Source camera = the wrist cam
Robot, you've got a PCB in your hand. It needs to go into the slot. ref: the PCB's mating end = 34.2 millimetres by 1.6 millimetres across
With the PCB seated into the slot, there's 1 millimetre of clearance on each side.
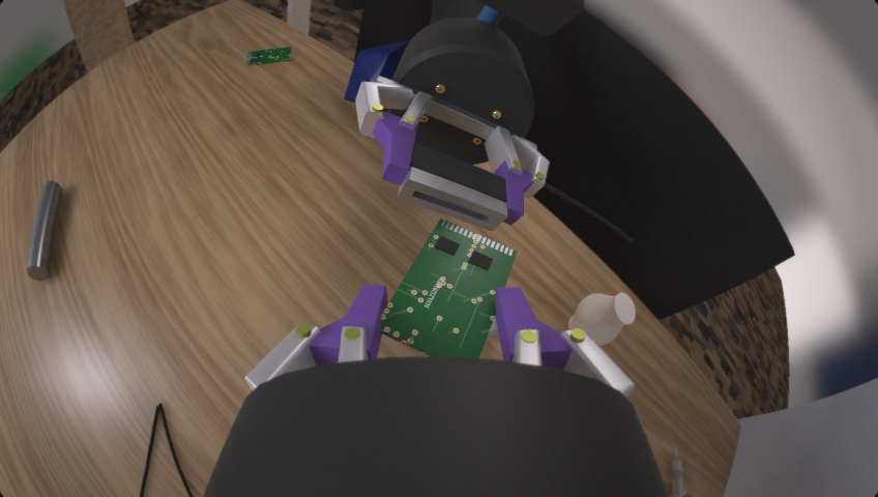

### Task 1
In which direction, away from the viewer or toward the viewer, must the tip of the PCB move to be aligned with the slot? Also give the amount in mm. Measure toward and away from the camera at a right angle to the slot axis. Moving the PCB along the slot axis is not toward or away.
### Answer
Toward, 6 mm
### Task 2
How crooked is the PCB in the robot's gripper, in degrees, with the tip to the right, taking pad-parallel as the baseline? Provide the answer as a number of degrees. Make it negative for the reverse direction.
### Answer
+21.8
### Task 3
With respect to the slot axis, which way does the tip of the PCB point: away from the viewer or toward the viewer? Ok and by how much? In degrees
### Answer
Away, 11.2°
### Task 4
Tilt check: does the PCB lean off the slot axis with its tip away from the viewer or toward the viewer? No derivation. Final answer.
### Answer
Away
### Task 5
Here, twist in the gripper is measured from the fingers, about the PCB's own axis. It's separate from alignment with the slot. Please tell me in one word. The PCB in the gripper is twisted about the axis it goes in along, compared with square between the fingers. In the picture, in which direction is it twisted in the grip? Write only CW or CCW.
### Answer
CW
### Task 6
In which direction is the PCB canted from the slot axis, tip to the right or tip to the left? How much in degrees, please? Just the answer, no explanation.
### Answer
Right, 18.4°
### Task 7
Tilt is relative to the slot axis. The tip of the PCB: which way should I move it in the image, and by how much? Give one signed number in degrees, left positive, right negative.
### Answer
18.4°
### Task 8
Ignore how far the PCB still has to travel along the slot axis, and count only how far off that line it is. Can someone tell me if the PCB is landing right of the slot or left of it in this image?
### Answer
It's landing right of it.
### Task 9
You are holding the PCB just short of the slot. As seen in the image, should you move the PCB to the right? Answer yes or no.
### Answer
No
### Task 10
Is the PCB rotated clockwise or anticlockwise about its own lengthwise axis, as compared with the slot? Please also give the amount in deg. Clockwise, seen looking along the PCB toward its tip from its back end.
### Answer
Anticlockwise, 17.7°
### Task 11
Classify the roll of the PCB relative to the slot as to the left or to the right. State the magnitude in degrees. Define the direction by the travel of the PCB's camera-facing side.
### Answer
Left, 17.7°
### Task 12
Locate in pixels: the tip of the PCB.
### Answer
(478, 235)
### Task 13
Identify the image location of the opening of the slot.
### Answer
(454, 207)
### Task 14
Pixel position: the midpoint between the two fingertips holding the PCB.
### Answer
(441, 298)
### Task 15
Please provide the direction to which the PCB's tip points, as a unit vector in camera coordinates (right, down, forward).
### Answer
[0.39, -0.69, 0.62]
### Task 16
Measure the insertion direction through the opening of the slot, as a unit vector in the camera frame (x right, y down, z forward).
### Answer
[0.07, -0.85, 0.52]
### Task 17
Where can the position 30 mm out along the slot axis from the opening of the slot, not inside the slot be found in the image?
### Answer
(450, 271)
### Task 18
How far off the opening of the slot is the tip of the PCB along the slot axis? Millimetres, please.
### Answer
10 mm
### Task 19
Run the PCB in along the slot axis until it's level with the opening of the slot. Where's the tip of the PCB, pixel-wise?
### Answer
(478, 216)
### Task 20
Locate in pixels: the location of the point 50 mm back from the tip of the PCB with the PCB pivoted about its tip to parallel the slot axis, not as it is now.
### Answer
(476, 357)
